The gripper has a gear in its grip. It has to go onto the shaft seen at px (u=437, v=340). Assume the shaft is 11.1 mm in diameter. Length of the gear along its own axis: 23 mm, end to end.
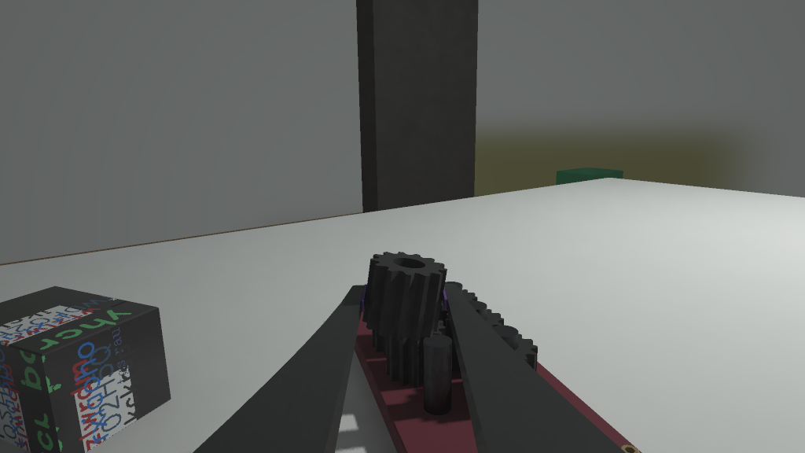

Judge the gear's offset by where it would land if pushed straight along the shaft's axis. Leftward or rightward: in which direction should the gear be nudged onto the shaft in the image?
Rightward
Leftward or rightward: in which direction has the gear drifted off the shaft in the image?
Leftward
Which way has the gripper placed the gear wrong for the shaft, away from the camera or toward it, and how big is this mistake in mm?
Toward the camera, 14 mm.
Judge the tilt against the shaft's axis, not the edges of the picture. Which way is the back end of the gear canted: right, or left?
It's canted right.
